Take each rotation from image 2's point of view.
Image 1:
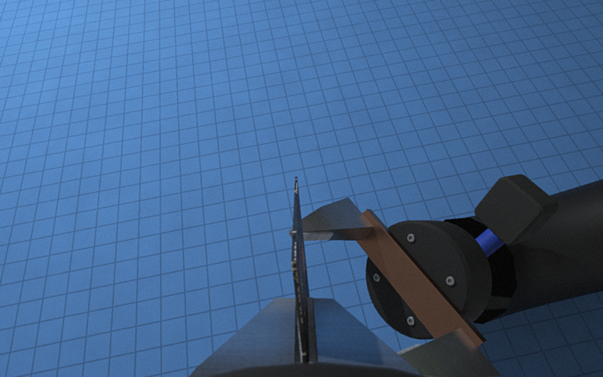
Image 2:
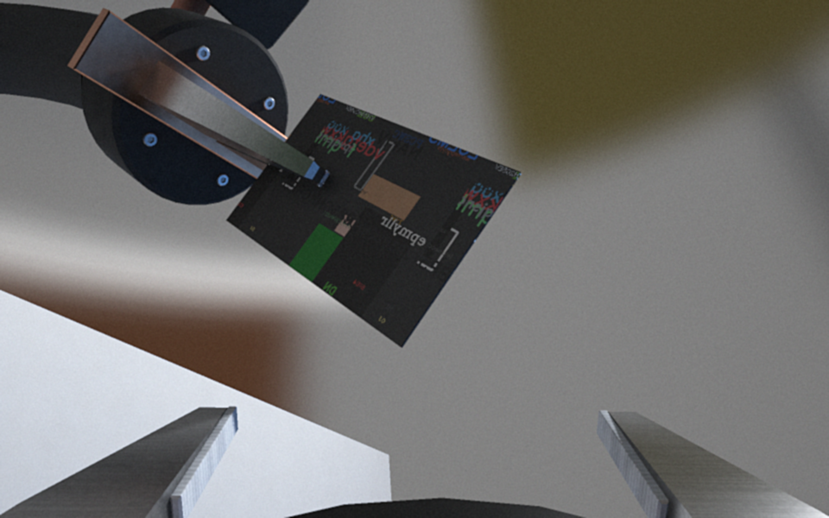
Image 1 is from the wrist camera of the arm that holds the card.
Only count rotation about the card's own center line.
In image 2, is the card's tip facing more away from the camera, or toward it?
toward
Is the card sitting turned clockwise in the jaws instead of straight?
yes
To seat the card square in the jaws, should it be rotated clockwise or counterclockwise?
counterclockwise
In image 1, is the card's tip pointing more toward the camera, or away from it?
away
